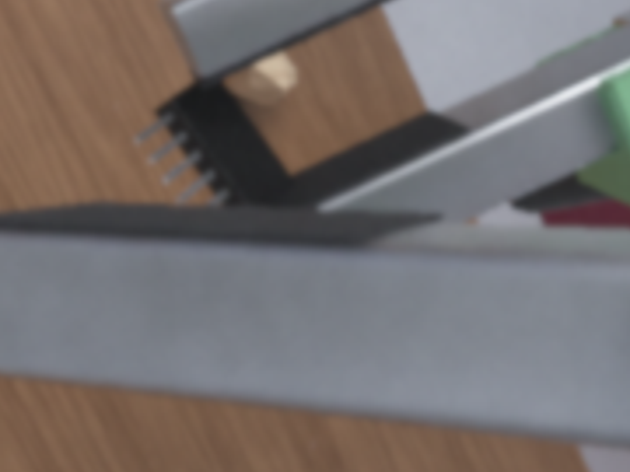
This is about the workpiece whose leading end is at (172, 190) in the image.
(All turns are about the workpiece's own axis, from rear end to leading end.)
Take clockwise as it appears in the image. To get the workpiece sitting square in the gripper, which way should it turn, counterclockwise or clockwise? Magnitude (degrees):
14° clockwise
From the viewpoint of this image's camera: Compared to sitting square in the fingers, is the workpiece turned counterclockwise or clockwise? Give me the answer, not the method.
counterclockwise
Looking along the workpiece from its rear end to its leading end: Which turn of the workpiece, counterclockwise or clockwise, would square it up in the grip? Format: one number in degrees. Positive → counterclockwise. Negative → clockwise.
14
